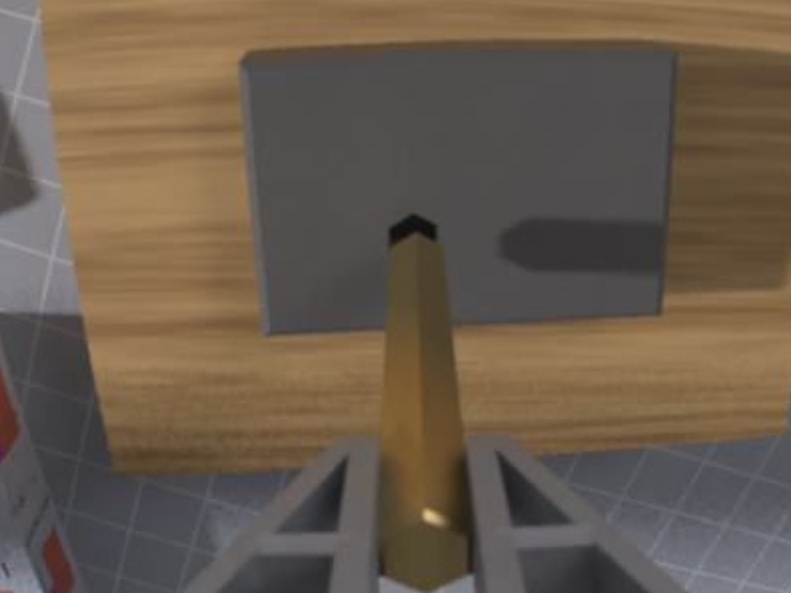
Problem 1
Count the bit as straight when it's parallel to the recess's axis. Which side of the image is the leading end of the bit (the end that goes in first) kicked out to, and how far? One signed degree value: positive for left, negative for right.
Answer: -3°
